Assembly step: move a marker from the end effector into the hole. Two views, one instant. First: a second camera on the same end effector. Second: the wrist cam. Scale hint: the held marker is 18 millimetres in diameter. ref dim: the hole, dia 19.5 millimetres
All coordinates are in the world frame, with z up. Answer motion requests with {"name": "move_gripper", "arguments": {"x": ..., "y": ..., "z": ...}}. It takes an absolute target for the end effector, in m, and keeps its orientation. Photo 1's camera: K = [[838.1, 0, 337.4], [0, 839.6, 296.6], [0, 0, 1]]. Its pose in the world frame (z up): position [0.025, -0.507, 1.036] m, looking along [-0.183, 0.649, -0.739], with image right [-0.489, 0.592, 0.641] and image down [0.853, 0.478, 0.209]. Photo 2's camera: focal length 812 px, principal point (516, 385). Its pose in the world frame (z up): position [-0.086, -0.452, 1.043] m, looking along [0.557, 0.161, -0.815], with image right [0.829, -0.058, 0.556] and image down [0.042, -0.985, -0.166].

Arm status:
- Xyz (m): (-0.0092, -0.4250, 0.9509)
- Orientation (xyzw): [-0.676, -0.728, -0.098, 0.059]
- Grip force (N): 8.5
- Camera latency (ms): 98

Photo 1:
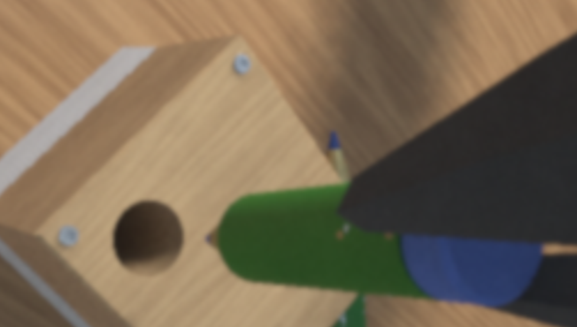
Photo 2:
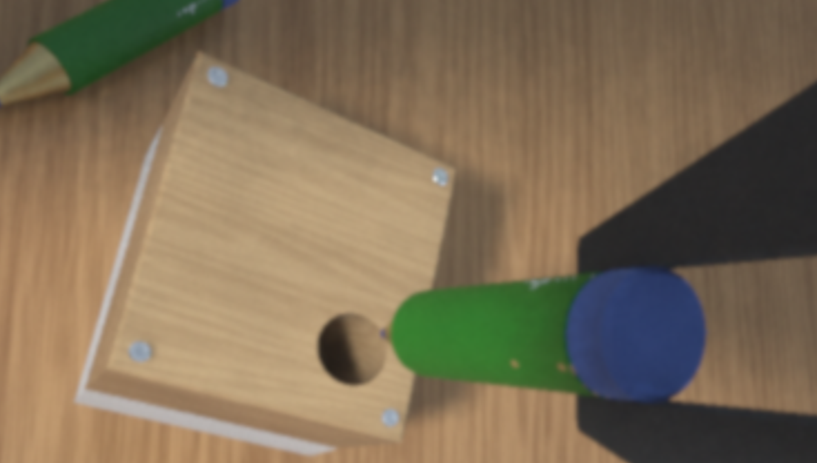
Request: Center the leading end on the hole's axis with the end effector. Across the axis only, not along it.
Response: {"name": "move_gripper", "arguments": {"x": -0.0058, "y": -0.4248, "z": 0.9510}}
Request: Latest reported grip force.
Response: 8.5 N
